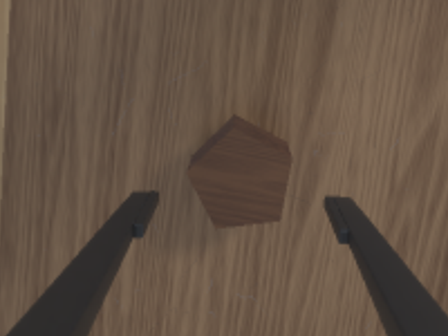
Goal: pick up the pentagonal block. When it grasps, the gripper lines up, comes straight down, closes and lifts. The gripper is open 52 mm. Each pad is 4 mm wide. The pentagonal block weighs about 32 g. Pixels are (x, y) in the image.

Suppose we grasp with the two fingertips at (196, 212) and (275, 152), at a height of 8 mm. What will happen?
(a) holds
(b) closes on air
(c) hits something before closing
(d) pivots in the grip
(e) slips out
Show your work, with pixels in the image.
Way in: a finger hits the pentagonal block at (281, 167).
Answer: c
